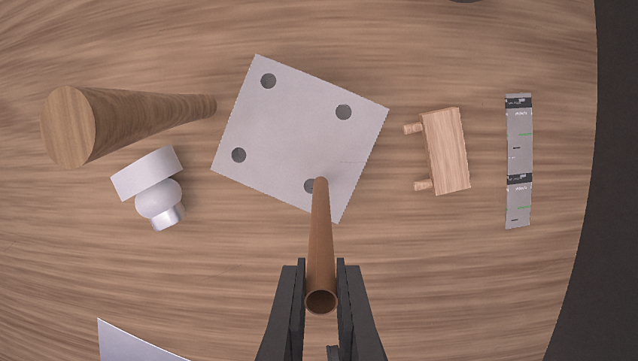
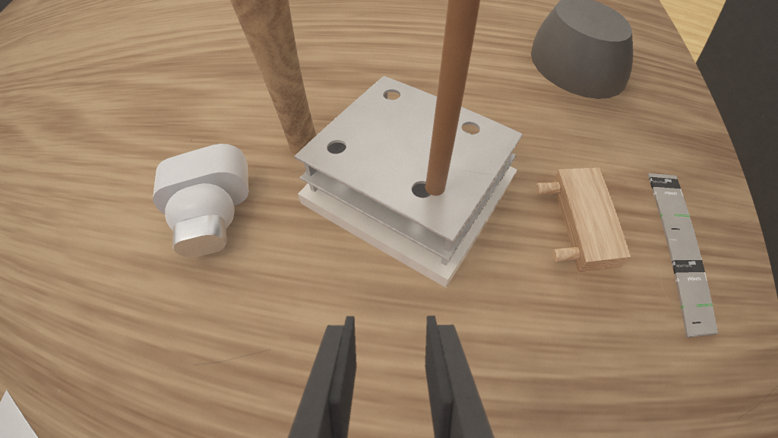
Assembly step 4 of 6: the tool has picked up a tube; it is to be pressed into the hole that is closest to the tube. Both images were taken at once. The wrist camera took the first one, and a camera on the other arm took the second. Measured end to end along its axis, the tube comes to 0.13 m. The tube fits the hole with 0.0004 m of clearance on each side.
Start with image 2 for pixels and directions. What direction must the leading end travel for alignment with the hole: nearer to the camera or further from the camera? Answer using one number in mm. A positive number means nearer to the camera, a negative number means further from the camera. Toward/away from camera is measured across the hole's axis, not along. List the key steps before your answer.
Leading end at (435, 187), hole at (422, 189)
Gap along the axis ≈ 0.5 mm
Pushed straight in, it lands at (435, 188)
Its miss has a component of 2.6 px further from the camera
Scale that way ≈ 1.69 px/mm
Offset = 2.6 / 1.69 = 1.5 mm
=> 1.5

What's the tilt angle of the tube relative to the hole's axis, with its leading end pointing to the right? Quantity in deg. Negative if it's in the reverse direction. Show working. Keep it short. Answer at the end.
Leading end at (435, 187)
50 mm back along its center line: (448, 109)
If it were straight, that would be at (444, 102)
The difference has a component of 3.6 px to the right
At about 2.71 px/mm, that's 3.6 / 2.71 = 1.3 mm
Its rear end leans asin(1.3 / 50) = 1° that way, so its leading end points to the left
=> -1

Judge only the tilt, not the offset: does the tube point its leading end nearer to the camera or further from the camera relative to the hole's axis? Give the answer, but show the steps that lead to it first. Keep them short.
If it were straight, the tube would be seen about 39° from end-on
It's seen about 36° from end-on
Its rear end leans 39 - 36 = 3° nearer to the camera, so its leading end points further from the camera
=> Further

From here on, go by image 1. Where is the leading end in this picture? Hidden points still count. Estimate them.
(320, 183)

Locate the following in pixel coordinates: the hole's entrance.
(311, 186)

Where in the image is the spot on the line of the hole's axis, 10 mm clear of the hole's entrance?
(310, 189)

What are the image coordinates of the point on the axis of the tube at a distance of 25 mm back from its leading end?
(320, 194)

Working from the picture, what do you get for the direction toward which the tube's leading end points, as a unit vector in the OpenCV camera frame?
[0.00, -0.23, 0.97]

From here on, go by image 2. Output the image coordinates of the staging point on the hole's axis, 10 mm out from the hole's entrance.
(423, 175)

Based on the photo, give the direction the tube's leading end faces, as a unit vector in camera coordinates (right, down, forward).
[-0.01, 0.51, 0.86]

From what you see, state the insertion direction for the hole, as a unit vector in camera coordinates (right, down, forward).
[0.01, 0.57, 0.82]

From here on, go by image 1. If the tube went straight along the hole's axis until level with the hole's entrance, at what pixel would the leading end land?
(320, 183)
